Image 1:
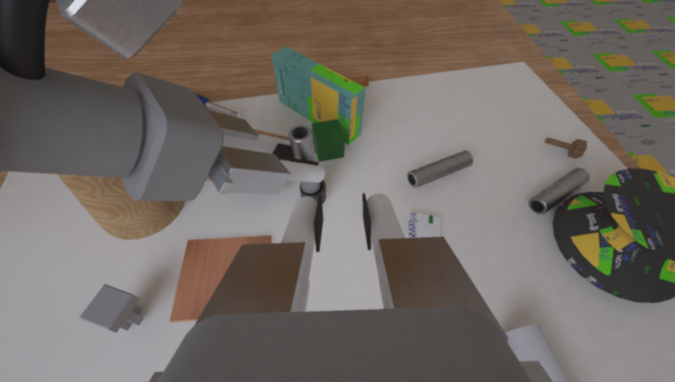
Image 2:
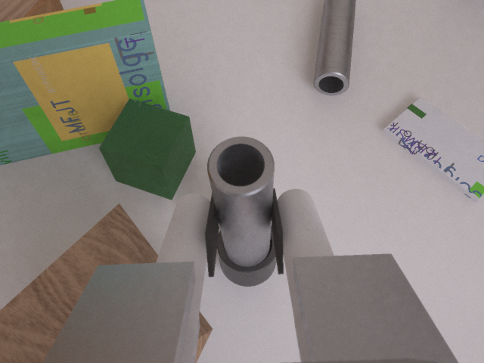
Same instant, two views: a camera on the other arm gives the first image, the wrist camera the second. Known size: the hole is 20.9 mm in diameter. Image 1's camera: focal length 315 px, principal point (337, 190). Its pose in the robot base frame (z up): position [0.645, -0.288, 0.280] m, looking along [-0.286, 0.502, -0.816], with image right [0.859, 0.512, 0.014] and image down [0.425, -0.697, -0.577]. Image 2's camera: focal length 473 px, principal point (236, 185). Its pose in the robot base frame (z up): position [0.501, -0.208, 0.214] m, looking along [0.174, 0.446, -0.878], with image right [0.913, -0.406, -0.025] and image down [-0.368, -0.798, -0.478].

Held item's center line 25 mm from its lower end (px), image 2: (245, 223)
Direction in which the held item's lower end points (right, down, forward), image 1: [0.05, 0.56, 0.83]
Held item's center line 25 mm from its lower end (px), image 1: (307, 169)
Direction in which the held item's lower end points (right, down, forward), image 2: [0.04, 0.42, 0.91]
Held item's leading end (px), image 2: (247, 244)
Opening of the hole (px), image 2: (247, 242)
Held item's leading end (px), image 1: (310, 185)
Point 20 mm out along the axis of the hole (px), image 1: (311, 173)

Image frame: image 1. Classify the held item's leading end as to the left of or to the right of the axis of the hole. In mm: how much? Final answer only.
1.7 mm left

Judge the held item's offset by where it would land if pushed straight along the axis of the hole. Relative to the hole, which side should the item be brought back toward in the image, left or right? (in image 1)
Right
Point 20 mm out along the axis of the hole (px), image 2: (247, 223)
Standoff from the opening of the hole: 2.4 mm
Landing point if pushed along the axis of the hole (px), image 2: (247, 246)
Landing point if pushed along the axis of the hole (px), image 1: (311, 186)
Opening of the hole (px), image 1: (312, 186)

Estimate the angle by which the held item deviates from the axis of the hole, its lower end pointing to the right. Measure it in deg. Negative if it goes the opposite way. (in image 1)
+4

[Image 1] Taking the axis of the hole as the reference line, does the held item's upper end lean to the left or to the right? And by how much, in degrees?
4° left
